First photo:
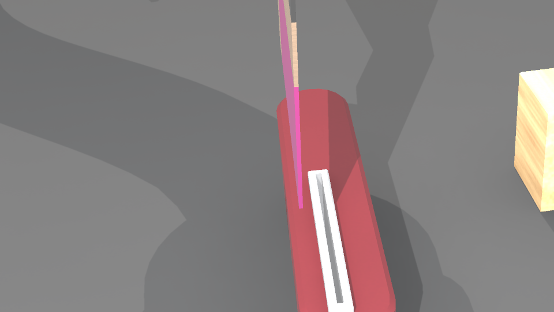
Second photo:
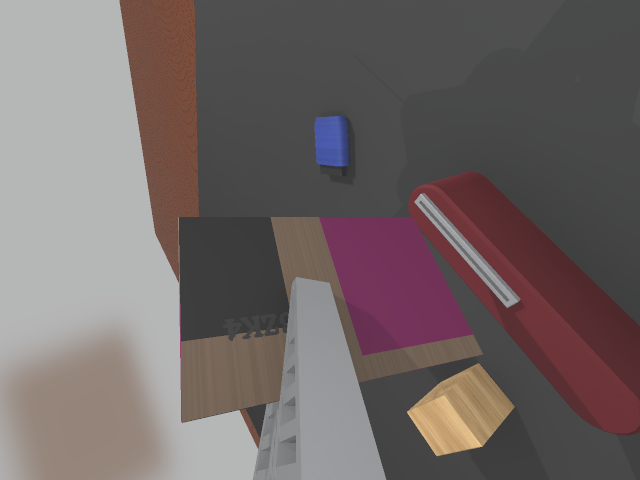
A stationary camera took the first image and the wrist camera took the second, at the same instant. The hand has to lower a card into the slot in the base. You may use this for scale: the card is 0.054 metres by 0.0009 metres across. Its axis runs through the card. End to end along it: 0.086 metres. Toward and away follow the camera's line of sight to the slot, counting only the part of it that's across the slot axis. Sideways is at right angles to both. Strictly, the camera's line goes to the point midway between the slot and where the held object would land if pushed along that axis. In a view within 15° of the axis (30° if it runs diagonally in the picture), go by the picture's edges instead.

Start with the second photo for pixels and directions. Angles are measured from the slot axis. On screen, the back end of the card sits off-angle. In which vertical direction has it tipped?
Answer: Up
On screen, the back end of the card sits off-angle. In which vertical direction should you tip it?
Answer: Down
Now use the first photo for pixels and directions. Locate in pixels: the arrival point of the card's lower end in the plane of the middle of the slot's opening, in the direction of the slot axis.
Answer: [299, 216]
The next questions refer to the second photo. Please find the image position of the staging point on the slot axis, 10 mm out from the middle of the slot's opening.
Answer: [447, 254]
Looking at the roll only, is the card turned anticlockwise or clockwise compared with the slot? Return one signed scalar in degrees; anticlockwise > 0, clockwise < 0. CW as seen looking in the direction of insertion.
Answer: 0
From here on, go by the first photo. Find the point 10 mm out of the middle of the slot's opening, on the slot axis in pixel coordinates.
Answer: [326, 200]
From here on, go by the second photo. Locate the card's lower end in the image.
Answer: [443, 277]
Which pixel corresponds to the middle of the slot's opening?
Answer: [460, 247]
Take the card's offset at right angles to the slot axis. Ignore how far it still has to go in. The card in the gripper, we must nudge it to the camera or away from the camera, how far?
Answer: Away from the camera, 8.0 mm.
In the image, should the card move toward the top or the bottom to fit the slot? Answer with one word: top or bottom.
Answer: top
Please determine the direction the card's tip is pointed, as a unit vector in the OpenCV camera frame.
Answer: [0.92, -0.02, 0.38]
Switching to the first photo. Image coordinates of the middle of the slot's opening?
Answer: [328, 232]
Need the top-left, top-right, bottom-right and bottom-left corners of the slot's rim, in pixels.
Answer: [315, 175], [321, 174], [343, 300], [336, 301]
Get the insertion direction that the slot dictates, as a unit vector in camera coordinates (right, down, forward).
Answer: [0.08, 0.84, 0.54]
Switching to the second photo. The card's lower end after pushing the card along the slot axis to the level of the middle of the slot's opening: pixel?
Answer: [485, 253]
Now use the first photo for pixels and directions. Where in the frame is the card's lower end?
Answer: [290, 120]
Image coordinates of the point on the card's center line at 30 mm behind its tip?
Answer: [286, 32]
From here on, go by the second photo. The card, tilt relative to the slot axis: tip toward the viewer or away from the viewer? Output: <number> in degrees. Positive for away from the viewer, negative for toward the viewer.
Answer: -4
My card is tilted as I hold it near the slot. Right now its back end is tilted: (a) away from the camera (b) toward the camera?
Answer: a
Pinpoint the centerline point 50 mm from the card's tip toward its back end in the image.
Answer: [312, 289]
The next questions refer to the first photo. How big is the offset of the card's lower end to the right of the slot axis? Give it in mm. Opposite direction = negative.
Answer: -7.2
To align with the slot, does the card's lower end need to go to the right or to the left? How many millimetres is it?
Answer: Right, 7.2 mm
